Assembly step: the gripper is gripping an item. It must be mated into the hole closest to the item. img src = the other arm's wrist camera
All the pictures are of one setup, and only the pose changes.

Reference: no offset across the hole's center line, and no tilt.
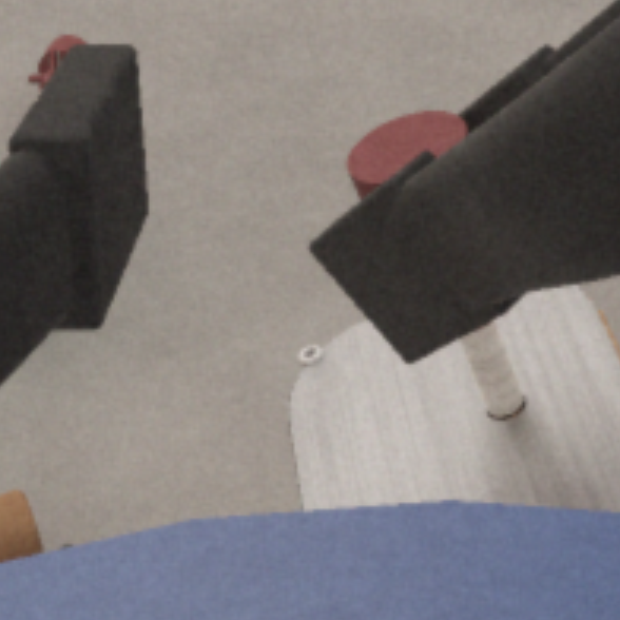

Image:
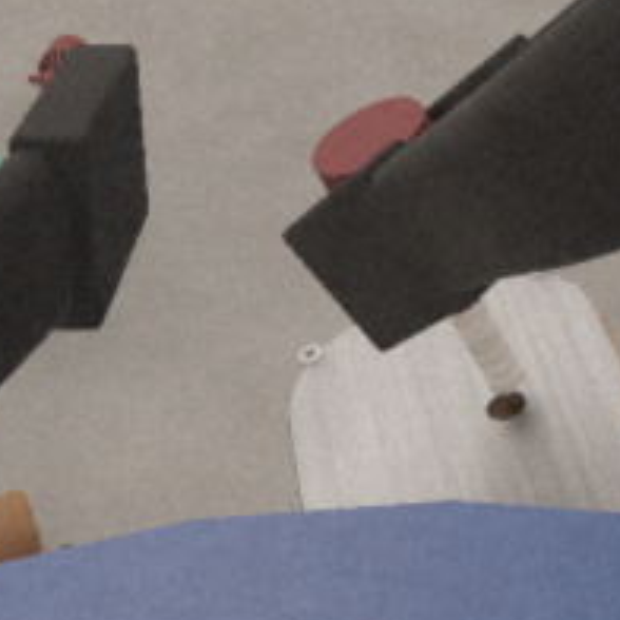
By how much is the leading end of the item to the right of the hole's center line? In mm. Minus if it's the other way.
1.4
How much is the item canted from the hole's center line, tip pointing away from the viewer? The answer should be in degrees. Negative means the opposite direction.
-2
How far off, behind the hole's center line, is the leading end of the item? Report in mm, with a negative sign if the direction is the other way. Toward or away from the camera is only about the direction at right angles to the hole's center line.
1.1
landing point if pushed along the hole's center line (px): [514, 397]

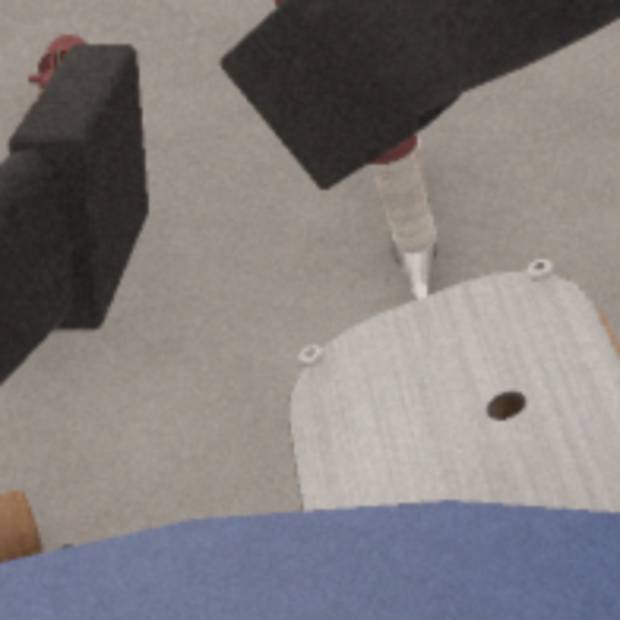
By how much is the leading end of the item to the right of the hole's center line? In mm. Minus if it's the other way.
-3.2
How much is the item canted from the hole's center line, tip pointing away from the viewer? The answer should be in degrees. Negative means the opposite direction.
5
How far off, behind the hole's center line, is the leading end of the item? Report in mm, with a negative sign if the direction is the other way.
4.0
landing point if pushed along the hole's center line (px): [478, 397]

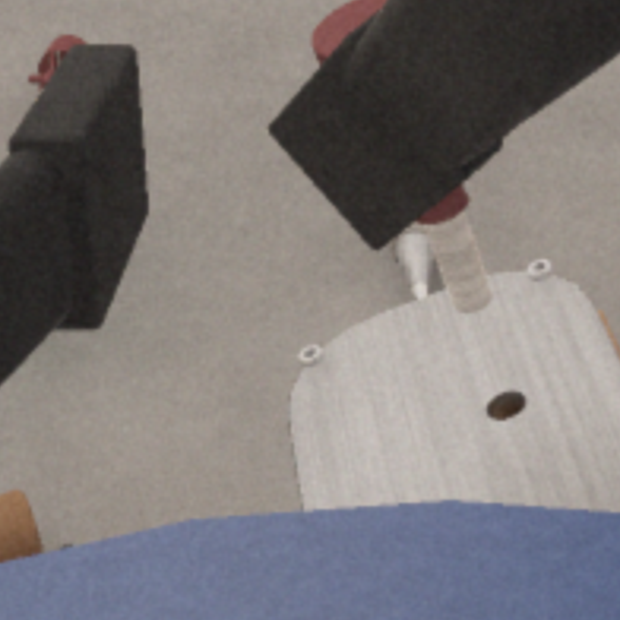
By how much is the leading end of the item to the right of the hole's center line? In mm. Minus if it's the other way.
0.9
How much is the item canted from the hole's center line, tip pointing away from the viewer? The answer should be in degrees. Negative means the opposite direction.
1
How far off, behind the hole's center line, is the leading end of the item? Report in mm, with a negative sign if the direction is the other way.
-0.8
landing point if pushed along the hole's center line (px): [513, 406]

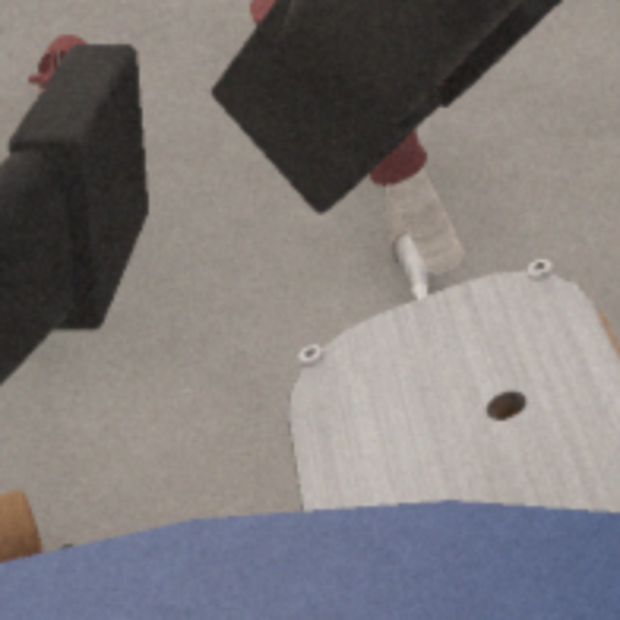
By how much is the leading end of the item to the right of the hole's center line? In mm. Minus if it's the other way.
-0.7
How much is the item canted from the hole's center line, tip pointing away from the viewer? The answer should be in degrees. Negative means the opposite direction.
1
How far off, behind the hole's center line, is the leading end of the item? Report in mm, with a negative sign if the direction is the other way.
1.0
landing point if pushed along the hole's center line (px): [499, 403]

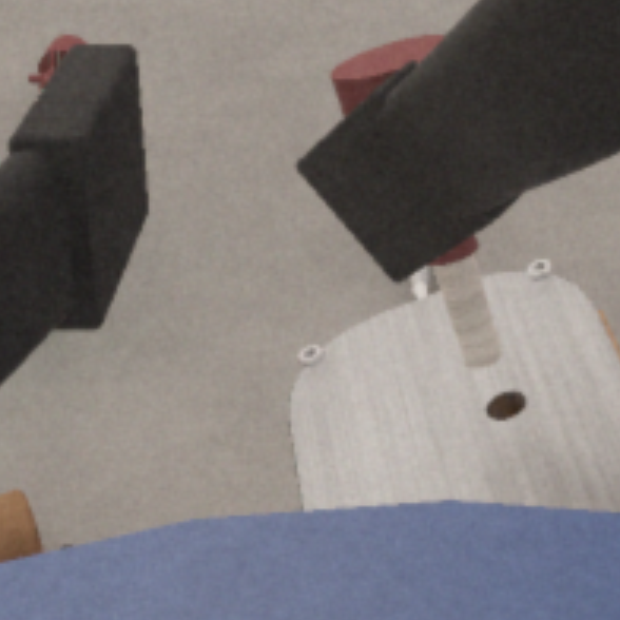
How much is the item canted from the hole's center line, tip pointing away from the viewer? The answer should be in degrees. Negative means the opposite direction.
-13
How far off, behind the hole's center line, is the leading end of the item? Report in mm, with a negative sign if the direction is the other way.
-2.8
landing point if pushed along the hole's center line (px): [507, 418]

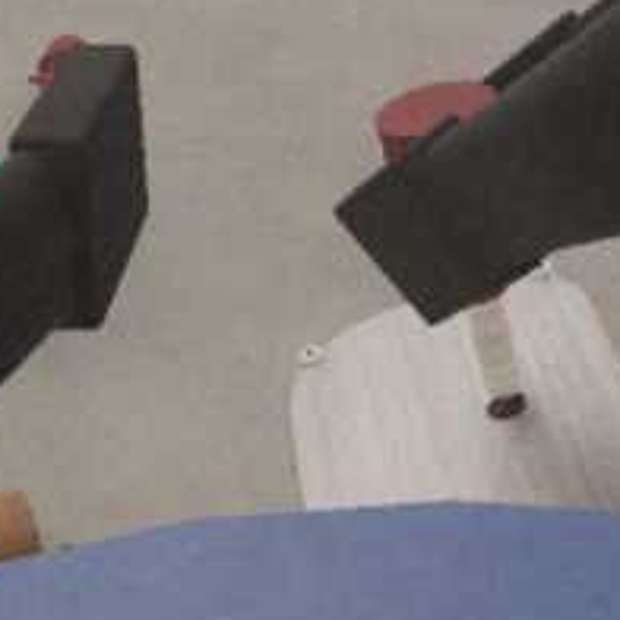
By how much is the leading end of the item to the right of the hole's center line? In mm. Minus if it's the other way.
0.7
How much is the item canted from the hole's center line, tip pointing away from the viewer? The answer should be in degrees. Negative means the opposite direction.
-4
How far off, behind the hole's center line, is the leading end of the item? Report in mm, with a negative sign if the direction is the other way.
1.7
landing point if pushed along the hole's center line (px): [508, 396]

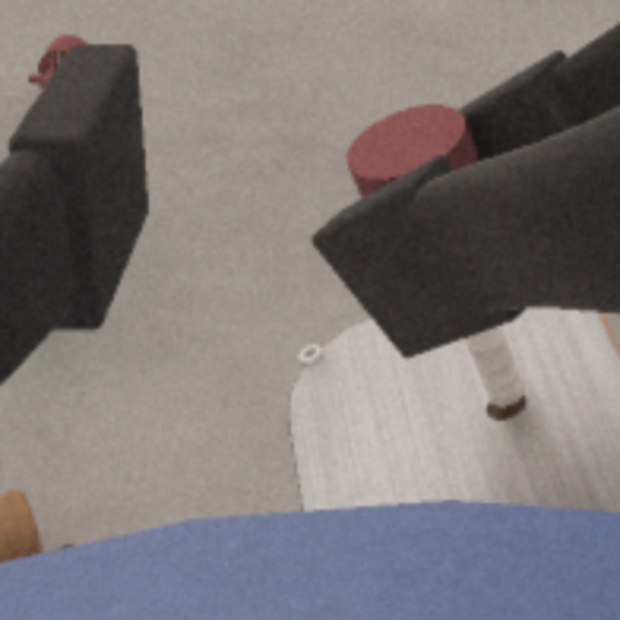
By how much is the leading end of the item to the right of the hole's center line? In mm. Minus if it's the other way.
0.8
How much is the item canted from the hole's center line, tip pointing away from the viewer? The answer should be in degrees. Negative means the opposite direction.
1
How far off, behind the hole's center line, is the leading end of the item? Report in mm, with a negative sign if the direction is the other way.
1.7
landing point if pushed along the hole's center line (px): [508, 396]
